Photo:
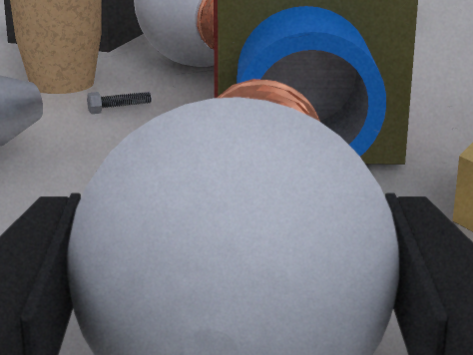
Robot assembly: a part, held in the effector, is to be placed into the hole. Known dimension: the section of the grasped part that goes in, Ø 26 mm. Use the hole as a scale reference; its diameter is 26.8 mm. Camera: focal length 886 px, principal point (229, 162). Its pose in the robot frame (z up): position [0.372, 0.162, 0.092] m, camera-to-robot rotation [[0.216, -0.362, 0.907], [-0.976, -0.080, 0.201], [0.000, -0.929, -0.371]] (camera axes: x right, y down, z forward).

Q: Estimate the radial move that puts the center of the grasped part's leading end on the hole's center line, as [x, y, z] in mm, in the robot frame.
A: [2.2, -11.1, 0.0]
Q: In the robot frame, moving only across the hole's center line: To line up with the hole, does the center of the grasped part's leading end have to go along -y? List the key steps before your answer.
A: Move right ≈ 11.2 mm, along [0.19, -0.97, 0.13]
Move farther from the camera ≈ 1.5 mm, along [0.03, -0.13, -0.99]
y: 11.2 × -0.97 + 1.5 × -0.13 = -11.1 mm
=> Yes
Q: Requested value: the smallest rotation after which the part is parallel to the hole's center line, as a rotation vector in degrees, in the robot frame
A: [0, 0, 5]
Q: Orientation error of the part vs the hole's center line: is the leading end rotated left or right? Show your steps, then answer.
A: Leading end at (263, 135)
50 mm back along its center line: (237, 242)
If it were straight, that would be at (266, 242)
The difference has a component of 28.9 px left
At about 6.25 px/mm, that's 28.9 / 6.25 = 4.6 mm
Its rear end leans asin(4.6 / 50) = 5° that way, so its leading end points right
=> Right
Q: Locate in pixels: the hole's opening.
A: (310, 105)
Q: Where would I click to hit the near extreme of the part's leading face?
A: (256, 82)
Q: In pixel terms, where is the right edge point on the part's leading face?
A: (318, 130)
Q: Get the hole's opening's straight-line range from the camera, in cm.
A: 20.8 cm
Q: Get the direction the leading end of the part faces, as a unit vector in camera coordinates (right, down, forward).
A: [0.12, -0.37, 0.92]
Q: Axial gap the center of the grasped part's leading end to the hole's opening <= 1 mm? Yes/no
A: No
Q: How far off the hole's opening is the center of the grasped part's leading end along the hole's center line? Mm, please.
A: 20.3 mm
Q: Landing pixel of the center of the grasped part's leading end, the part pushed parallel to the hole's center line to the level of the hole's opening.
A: (262, 105)
